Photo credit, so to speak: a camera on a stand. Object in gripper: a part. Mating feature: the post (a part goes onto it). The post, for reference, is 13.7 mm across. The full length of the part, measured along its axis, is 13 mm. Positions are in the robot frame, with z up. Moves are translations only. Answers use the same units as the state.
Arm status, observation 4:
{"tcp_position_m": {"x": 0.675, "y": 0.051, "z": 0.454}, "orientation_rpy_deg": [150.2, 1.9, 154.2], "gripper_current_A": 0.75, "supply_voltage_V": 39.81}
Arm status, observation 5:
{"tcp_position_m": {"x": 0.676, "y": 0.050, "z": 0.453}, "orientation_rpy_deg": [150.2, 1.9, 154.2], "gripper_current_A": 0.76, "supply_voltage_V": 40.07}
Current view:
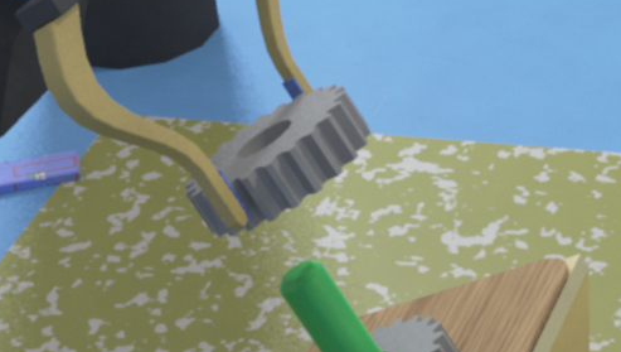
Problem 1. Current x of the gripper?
0.676 m

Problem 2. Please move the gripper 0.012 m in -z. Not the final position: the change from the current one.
{"x": 0.000, "y": 0.000, "z": -0.012}

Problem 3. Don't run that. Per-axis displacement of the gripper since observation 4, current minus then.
{"x": 0.001, "y": -0.001, "z": -0.001}
